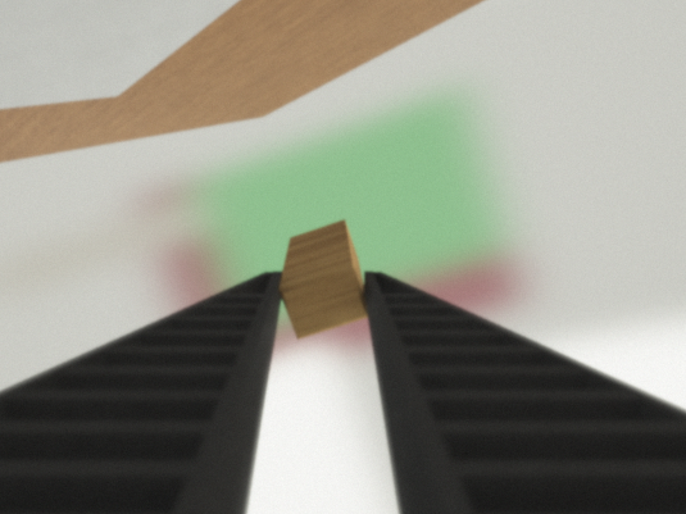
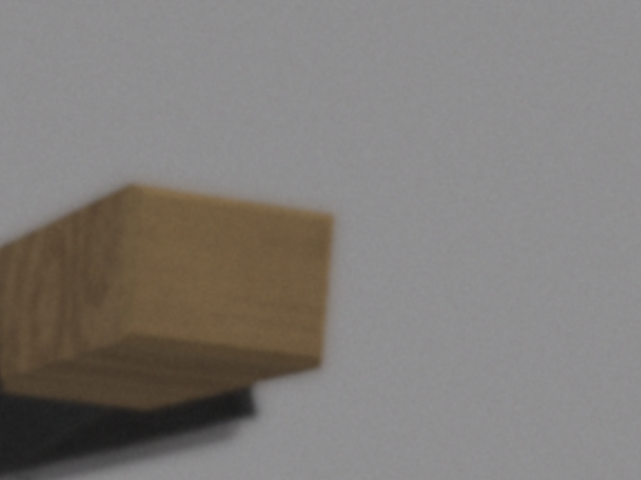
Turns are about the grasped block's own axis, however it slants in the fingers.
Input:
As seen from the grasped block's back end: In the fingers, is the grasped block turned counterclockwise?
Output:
yes
